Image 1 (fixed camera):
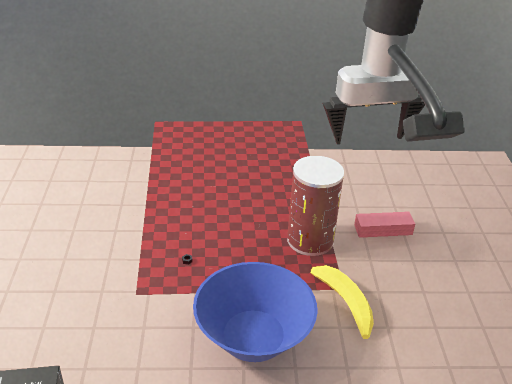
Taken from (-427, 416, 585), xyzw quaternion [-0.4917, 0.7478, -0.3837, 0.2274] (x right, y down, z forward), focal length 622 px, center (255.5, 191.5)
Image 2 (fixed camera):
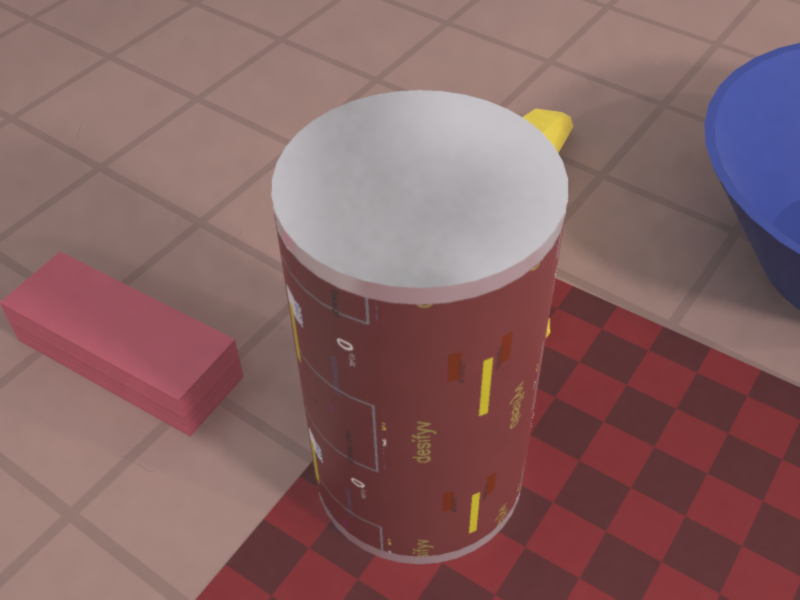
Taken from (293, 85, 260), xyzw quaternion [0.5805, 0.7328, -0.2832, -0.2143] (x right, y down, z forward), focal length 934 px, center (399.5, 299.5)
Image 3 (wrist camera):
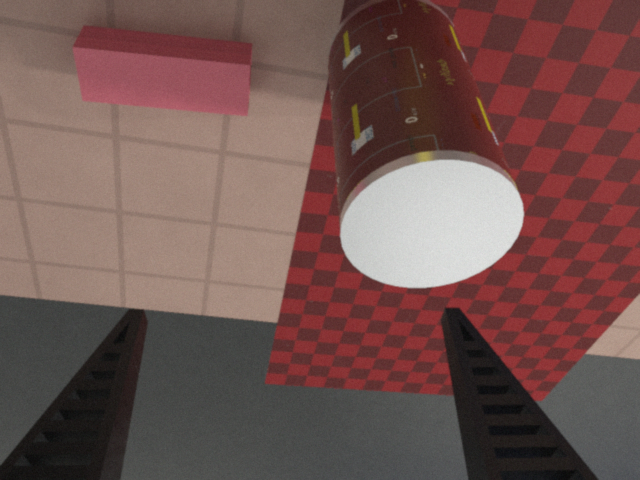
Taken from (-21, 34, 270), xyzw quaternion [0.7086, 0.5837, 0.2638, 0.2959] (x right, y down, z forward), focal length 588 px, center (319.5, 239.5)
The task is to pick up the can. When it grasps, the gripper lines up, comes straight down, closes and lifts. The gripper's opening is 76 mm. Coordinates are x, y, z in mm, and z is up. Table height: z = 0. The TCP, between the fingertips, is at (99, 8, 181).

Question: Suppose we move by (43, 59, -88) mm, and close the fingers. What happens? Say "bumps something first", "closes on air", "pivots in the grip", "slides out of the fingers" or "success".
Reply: bumps something first

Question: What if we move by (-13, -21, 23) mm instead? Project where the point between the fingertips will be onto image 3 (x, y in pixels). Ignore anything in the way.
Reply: (191, 379)

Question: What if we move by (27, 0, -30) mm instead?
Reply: (313, 286)

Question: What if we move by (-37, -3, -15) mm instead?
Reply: (251, 170)

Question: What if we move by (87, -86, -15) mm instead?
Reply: (129, 439)
